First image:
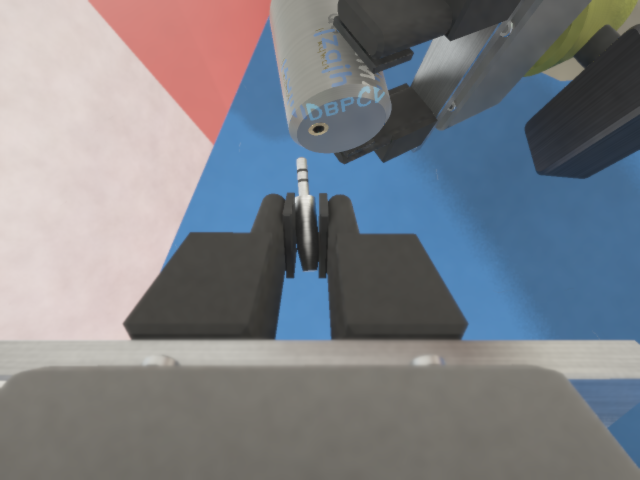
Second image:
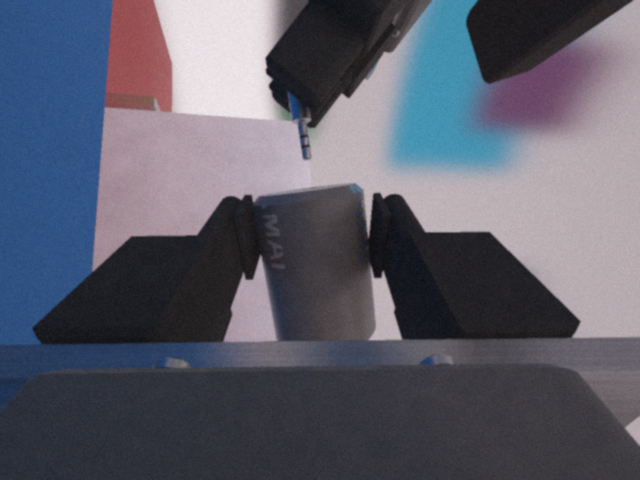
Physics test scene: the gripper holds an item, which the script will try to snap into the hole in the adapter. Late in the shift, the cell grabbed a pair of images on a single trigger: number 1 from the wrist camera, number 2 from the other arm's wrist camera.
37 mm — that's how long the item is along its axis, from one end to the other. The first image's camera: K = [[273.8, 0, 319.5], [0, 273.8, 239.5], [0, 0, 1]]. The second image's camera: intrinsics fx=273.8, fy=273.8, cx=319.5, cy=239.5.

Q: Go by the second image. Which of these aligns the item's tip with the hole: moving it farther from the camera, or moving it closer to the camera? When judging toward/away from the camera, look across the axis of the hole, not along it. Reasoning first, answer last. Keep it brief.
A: The second image: tip at [307, 159], hole at [311, 187]
The first image: tip at [301, 158], hole at [318, 129]
Let g be the gap along the axis, d the offset away from the second image's camera, and s the offset to the right in the second image
s ≈ -0.2 mm
In the second image it looks 10.4 mm out along the axis: 1.0 g + 0.03 d = 10.4
In the first image it looks -7.5 mm across the axis (right is positive): -0.98 d + 0.2 s = -7.5
Solving: g = 10.2 mm, d = 7.6 mm
So: Closer
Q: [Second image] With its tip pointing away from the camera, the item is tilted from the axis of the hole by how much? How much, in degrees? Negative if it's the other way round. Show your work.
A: Tip at [307, 159]
20 mm back along its center line: [298, 104]
If it were straight, that would be at [299, 102]
The difference has a component of 1.4 px farther from the camera
At about 0.76 px/mm, that's 1.4 / 0.76 = 1.8 mm
Its rear end leans asin(1.8 / 20) = 5° that way, so its tip points closer to the camera
So: -5
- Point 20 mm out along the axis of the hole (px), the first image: [329, 183]
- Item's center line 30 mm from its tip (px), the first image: [308, 247]
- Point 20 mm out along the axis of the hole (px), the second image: [303, 128]
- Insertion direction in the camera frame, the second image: [0.13, 0.97, 0.22]
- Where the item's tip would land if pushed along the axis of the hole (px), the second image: [311, 187]
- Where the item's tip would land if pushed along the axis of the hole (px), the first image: [296, 131]
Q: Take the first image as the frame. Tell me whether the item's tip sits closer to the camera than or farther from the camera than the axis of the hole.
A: Closer
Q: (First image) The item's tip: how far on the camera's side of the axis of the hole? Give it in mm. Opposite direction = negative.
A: +1.0
